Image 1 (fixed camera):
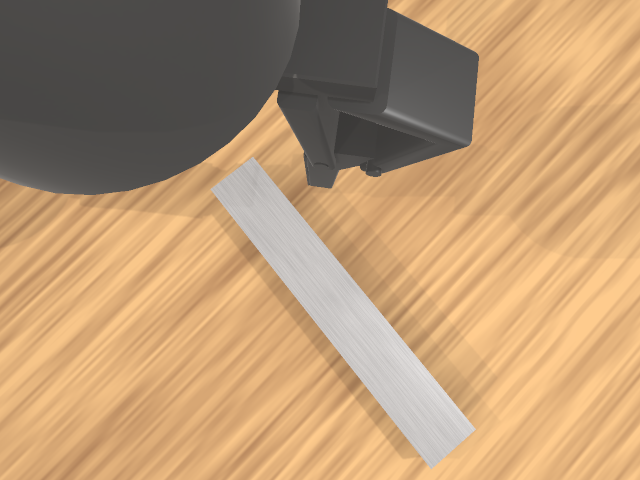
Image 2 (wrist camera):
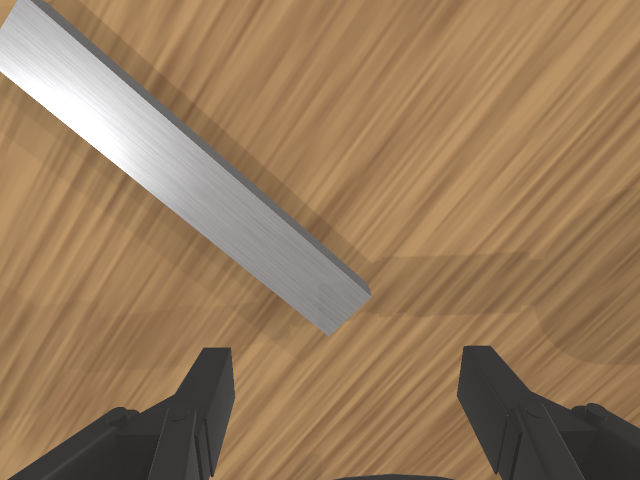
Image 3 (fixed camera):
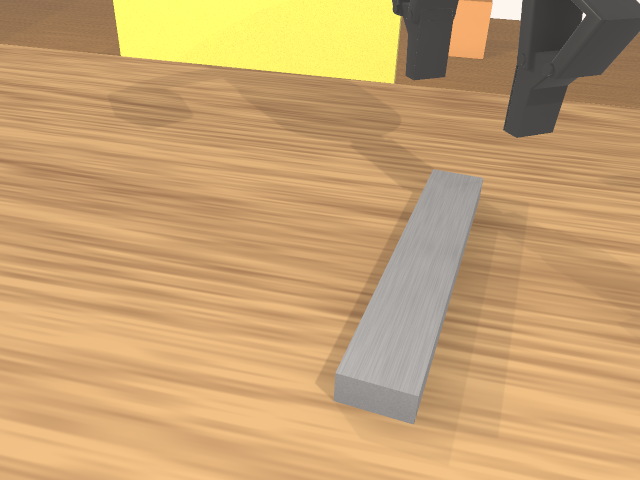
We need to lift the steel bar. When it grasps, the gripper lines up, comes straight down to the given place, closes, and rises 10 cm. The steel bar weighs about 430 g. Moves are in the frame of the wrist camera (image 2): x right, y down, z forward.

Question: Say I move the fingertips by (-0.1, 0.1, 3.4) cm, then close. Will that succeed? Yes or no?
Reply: No

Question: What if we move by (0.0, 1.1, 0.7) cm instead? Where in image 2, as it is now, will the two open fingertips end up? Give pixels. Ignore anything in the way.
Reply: (237, 396) and (452, 394)

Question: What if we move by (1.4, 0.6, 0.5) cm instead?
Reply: (276, 384) and (494, 382)

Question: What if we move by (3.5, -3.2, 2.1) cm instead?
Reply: (337, 271) and (532, 270)

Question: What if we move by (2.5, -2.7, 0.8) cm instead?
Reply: (310, 287) and (523, 286)

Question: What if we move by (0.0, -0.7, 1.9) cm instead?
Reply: (244, 338) and (442, 336)

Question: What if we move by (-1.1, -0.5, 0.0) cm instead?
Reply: (199, 358) and (426, 356)

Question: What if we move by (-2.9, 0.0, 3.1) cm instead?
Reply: (178, 347) and (362, 346)
